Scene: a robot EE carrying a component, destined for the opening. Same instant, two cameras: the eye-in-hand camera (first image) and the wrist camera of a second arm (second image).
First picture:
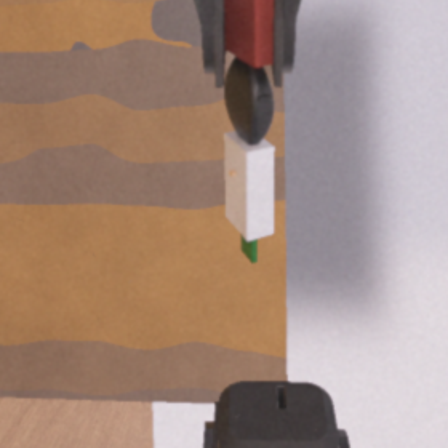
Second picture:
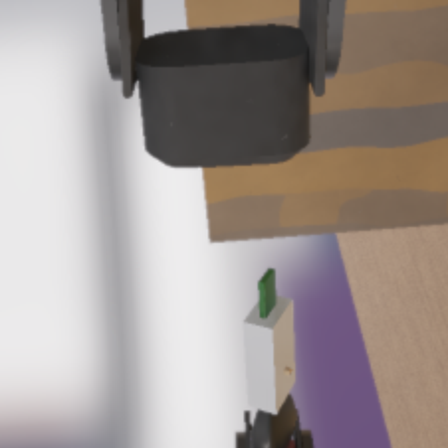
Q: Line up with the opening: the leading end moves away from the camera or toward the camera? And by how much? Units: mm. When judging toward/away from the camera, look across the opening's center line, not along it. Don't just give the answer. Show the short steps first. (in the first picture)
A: The first picture: leading end at (249, 256), opening at (281, 396)
The second picture: leading end at (266, 275), opening at (219, 138)
Let g be the gap along the axis, d the offset away from the first picture's camera, and s the offset to the right in the first picture
s ≈ -6.7 mm
In the first picture it looks 24.9 mm out along the axis: 0.7 g + 0.72 d + 0.02 s = 24.9
In the second picture it looks 24.5 mm out along the axis: 0.92 g - 0.39 d + 0.01 s = 24.5
Solving: g = 29.3 mm, d = 6.2 mm
Answer: 6.2 mm toward

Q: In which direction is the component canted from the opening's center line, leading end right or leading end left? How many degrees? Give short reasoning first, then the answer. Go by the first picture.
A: Leading end at (249, 256)
50 mm back along its center line: (247, 13)
If it were straight, that would be at (247, 13)
The difference has a component of 0.0 px left
At about 5.7 px/mm, that's 0.0 / 5.7 = 0.0 mm
Its back end leans asin(0.0 / 50) = 0° that way
Answer: 0°

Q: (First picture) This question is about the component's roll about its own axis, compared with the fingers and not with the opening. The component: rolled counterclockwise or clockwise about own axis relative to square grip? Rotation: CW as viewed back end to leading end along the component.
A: counterclockwise

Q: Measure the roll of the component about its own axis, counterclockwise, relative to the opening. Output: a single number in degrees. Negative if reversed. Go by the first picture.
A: 26

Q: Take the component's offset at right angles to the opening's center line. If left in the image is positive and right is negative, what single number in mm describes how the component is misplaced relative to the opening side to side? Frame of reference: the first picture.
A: +6.7 mm

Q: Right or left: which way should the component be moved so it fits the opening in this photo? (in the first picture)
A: right
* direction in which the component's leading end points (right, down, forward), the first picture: [0.02, 0.94, 0.33]
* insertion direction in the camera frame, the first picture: [0.02, 0.94, 0.33]
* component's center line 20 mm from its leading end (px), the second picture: (270, 367)
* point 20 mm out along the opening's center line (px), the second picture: (227, 250)
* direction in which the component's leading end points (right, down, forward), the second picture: [-0.08, -0.93, -0.35]
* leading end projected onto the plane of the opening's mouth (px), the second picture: (259, 120)
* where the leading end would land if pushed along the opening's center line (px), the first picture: (250, 371)

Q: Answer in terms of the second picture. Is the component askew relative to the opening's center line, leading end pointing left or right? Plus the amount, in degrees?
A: 0°

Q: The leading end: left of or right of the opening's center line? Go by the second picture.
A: right

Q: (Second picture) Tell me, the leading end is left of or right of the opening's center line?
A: right
